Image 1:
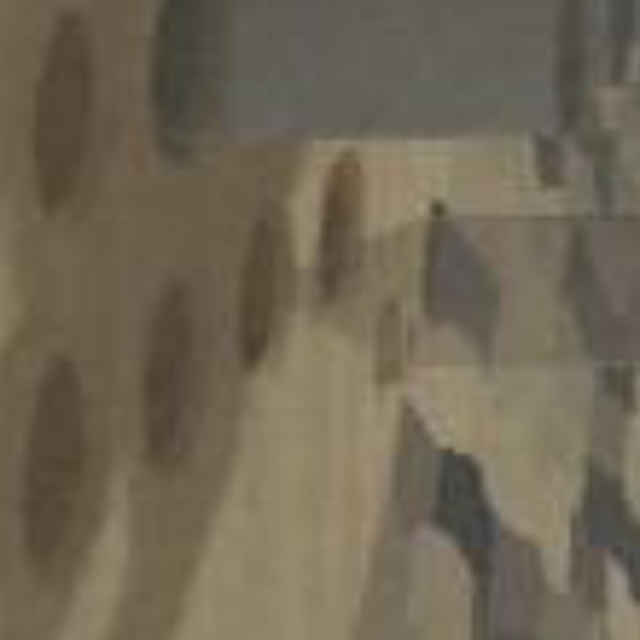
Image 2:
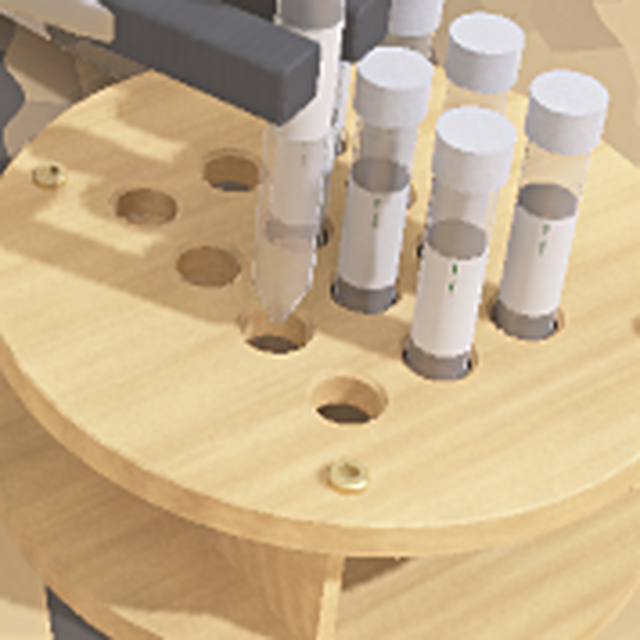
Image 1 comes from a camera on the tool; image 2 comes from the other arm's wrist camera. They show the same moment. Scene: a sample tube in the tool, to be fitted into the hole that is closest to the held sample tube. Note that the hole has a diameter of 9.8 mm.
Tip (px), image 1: (291, 291)
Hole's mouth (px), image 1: (268, 295)
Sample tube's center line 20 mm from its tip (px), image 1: (623, 289)
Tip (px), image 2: (277, 319)
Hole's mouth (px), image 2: (274, 326)
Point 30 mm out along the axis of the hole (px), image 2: (292, 161)
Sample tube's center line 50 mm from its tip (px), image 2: (308, 29)
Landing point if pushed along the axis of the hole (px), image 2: (276, 326)
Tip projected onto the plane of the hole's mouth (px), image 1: (268, 291)
